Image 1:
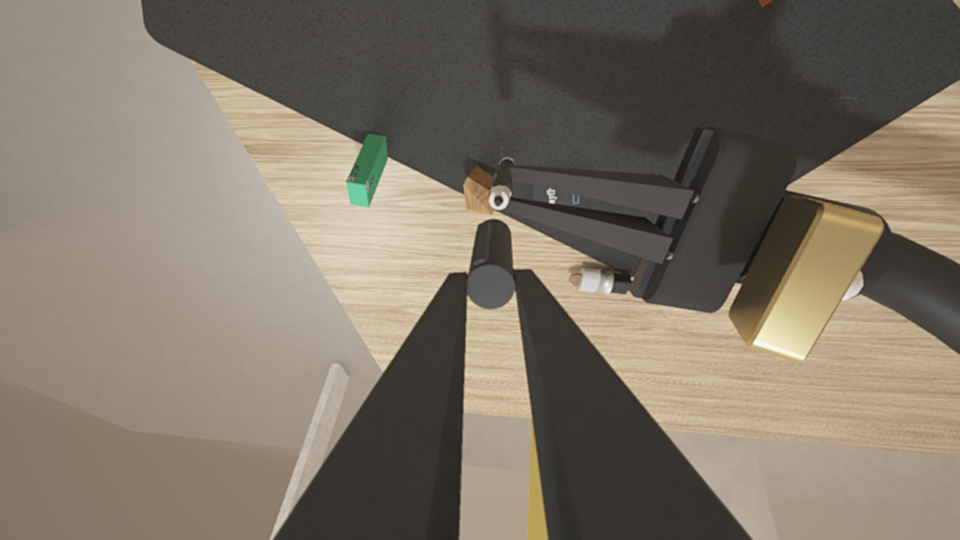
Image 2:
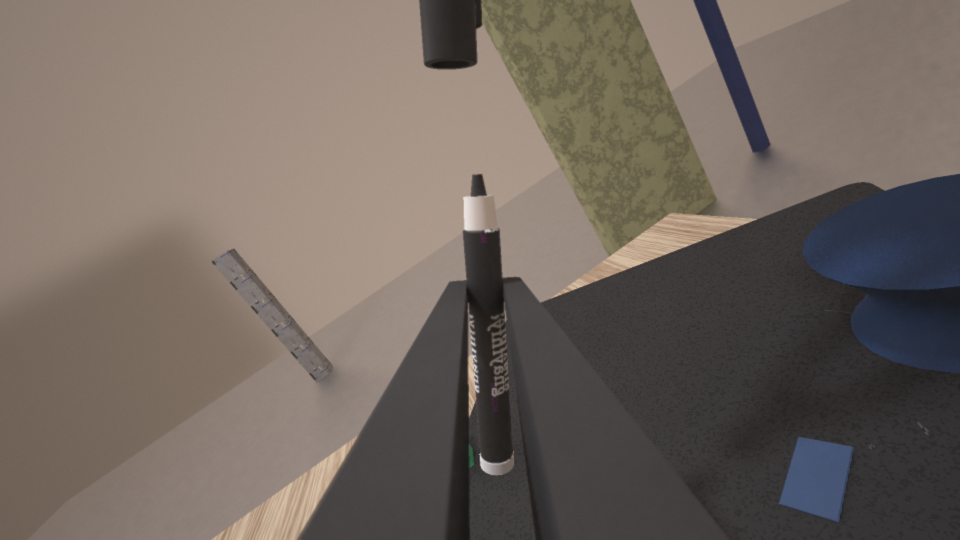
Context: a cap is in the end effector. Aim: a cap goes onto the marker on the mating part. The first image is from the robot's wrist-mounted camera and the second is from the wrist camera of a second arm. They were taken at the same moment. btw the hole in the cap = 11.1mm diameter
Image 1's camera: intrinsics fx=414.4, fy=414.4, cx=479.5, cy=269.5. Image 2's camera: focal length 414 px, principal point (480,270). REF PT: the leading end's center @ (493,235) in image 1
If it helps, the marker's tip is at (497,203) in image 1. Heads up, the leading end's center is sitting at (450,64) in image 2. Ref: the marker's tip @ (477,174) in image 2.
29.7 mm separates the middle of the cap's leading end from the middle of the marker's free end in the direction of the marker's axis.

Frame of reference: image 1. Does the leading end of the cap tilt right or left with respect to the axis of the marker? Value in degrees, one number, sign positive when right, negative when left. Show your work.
Leading end at (493,235)
30 mm back along its center line: (491,264)
If it were straight, that would be at (486,265)
The difference has a component of 4.5 px right
At about 2.94 px/mm, that's 4.5 / 2.94 = 1.5 mm
Its rear end leans asin(1.5 / 30) = 3° that way, so its leading end points left
So: -3

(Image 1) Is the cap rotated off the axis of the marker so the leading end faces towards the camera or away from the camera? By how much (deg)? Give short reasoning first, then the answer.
If it were straight, the cap would be seen about 20° from end-on
It's seen about 19° from end-on
Its rear end leans 20 - 19 = 1° towards the camera, so its leading end points away from the camera
So: 1 degree away

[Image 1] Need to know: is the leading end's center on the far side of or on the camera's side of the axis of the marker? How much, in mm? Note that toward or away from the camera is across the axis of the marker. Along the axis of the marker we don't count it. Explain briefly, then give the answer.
Image 1: leading end at (493,235), marker at (497,203)
Image 2: leading end at (450,64), marker at (477,174)
Let g be the gap along the axis, d the offset away from image 1's camera, and s the offset to the right in image 1
s ≈ 1.3 mm
In image 1 it looks 12.8 mm out along the axis: 0.27 g + 0.96 d - 0.01 s = 12.8
In image 2 it looks 29.7 mm out along the axis: 1.0 g = 29.7
Solving: g = 29.7 mm, d = 5.0 mm
So: 5.0 mm to the far side

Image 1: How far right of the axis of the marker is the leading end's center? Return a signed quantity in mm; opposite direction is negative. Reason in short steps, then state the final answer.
Leading end at (493,235), marker at (497,203)
Gap along the axis ≈ 29.7 mm
Pushed straight on, it lands at (498,214)
Its miss has a component of 2.8 px right
Scale that way ≈ 2.14 px/mm
Offset = 2.8 / 2.14 = 1.3 mm
So: +1.3
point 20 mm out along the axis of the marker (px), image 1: (494,216)
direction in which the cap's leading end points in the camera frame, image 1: [0.05, -0.40, 0.92]
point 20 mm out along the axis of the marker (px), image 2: (472,101)
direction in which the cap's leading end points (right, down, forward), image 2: [0.04, 0.96, 0.28]
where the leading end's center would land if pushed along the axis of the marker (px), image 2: (459,175)

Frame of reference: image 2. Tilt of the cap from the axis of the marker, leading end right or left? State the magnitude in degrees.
1 degree left
